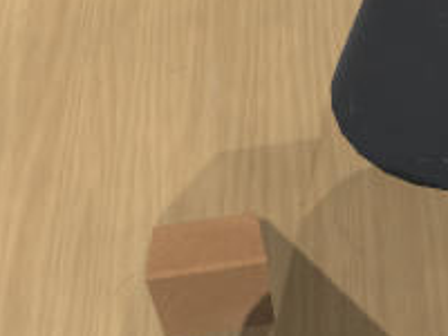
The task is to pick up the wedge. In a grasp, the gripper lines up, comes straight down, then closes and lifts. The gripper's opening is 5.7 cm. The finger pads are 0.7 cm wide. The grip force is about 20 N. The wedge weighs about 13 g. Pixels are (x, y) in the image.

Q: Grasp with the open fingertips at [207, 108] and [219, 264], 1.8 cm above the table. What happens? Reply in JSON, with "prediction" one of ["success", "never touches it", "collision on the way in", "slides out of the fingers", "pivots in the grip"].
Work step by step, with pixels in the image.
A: Way in: a finger hits the wedge at [227, 255].
Answer: {"prediction": "collision on the way in"}
